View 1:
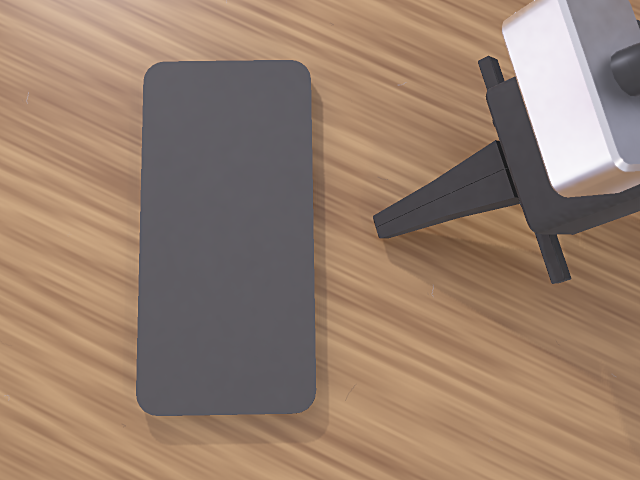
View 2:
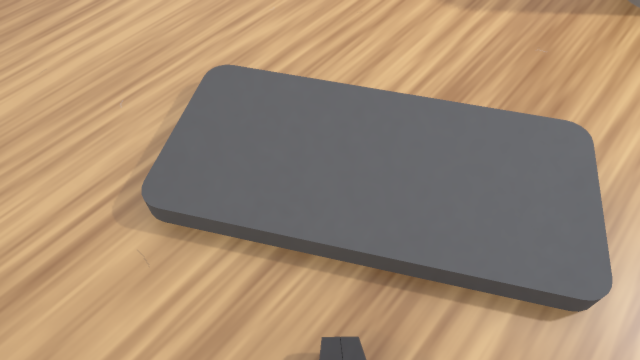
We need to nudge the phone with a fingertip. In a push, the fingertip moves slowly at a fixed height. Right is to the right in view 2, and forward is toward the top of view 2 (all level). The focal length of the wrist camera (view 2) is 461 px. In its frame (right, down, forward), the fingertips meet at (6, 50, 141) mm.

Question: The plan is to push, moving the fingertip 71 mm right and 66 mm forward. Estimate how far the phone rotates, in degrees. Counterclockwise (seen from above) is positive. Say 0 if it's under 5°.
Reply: 30

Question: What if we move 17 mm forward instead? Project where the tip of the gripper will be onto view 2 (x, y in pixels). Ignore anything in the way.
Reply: (337, 291)

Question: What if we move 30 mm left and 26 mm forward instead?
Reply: (248, 266)

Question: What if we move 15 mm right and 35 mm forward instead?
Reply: (380, 242)
